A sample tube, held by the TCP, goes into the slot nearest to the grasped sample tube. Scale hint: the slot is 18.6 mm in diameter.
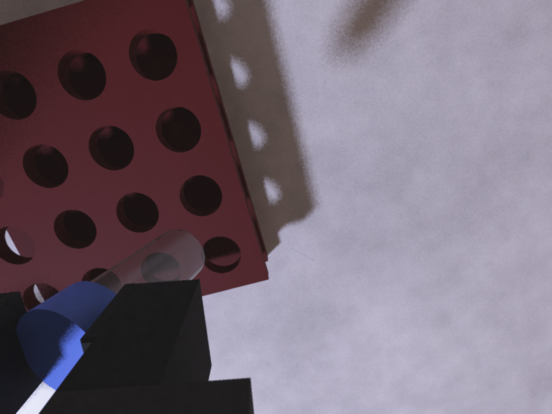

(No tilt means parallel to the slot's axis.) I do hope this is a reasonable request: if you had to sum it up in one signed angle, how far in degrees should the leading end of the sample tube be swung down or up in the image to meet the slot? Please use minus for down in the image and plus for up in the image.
-2°
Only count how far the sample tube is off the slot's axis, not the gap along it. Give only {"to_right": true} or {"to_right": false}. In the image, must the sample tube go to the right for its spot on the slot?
{"to_right": false}
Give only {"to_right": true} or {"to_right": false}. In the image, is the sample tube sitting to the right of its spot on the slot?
{"to_right": true}
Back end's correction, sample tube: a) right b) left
a
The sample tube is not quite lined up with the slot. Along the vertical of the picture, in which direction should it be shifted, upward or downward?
Upward
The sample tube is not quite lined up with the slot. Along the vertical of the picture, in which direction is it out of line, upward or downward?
Downward
